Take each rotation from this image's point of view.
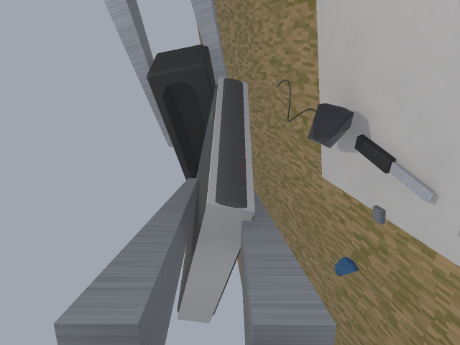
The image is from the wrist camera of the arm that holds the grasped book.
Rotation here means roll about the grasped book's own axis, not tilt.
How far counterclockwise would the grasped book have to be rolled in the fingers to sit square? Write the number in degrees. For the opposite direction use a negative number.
12
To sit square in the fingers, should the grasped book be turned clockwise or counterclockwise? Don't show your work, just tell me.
counterclockwise
